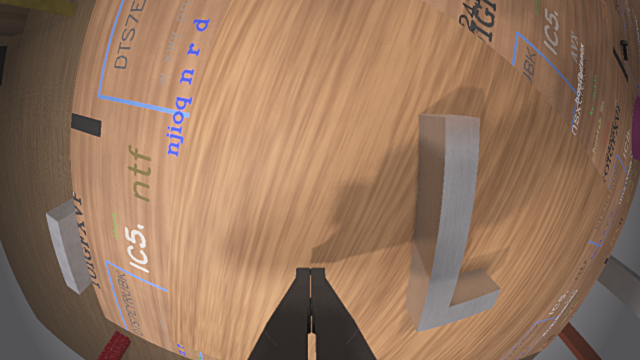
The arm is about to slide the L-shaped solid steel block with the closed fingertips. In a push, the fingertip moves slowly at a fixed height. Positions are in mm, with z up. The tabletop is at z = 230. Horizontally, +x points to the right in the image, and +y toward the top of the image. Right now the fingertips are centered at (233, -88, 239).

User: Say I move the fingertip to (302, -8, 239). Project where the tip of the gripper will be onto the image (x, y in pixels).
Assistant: (459, 117)

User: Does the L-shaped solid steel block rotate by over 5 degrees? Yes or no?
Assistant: Yes
